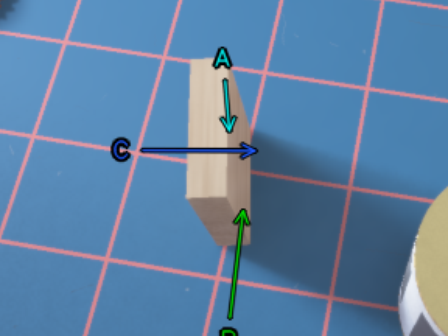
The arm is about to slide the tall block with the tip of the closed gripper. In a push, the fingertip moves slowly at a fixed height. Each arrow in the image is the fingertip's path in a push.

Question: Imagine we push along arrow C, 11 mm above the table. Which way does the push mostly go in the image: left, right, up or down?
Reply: right

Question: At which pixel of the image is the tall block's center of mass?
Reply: (222, 158)

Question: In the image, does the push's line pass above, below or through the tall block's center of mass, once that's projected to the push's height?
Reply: Above it

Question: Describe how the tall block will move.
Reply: It slides, and turns clockwise by about 45° (seen from above).
